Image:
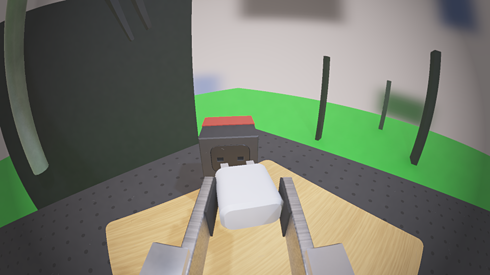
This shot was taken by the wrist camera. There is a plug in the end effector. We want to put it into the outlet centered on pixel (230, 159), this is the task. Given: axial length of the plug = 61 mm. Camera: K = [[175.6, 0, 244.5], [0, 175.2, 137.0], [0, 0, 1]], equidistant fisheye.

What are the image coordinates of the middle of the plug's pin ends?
[236, 163]

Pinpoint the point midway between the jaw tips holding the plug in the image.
[247, 191]

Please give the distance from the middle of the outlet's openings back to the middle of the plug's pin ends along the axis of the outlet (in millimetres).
34.8 mm

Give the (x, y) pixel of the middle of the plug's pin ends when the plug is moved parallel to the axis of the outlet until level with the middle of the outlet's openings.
[235, 145]

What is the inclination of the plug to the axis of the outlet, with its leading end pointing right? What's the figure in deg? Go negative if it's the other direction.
-6

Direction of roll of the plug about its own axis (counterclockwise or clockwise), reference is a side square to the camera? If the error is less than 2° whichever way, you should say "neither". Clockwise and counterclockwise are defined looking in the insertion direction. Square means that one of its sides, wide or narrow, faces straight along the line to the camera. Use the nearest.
Clockwise

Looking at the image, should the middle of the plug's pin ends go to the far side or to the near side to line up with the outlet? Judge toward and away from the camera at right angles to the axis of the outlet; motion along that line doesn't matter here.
Far side

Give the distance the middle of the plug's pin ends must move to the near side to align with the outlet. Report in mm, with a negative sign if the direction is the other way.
-15.5
